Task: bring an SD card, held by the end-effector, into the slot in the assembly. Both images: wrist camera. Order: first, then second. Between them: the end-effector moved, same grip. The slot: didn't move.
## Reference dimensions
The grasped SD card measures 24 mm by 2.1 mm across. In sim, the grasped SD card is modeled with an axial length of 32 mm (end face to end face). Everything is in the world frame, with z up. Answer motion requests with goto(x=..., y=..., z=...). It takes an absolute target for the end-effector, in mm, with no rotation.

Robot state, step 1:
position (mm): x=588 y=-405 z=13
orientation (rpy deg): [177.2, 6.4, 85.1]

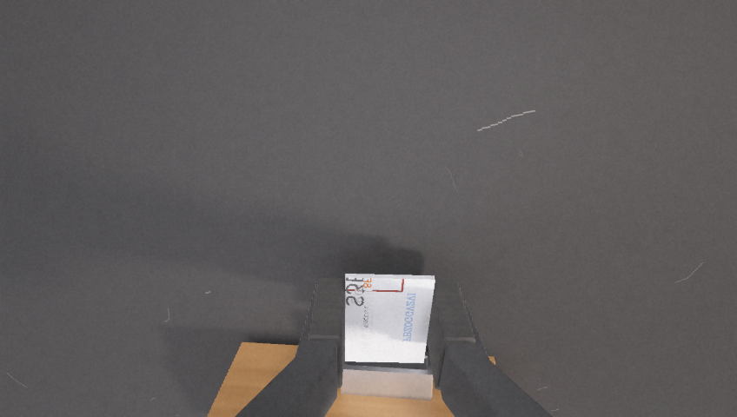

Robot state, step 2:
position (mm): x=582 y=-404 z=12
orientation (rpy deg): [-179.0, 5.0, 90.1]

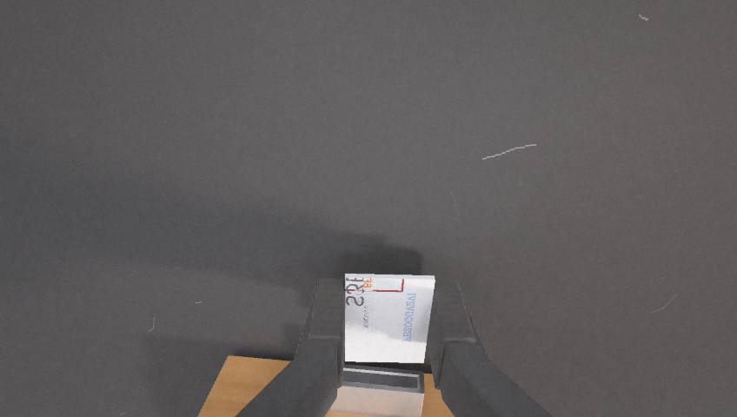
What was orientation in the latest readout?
[-179.0, 5.0, 90.1]
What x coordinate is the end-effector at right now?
582 mm
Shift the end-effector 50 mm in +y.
goto(x=582, y=-354, z=12)
